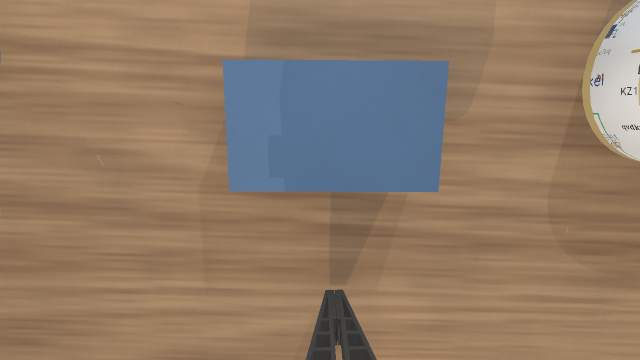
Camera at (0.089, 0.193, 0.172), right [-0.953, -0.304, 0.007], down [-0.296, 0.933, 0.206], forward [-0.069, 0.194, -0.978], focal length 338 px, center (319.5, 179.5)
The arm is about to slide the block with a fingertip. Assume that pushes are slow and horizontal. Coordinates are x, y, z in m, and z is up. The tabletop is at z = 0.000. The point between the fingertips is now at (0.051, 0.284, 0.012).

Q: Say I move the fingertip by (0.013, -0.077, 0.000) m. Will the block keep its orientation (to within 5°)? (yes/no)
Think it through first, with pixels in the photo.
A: The push goes from (334, 302) to (358, 155).
In the photo, it goes mostly up.
The center of mass is at (333, 126).
The push's line passes right of the center of mass.
Pushing up, right of the center of mass, turns it counterclockwise.
Answer: no
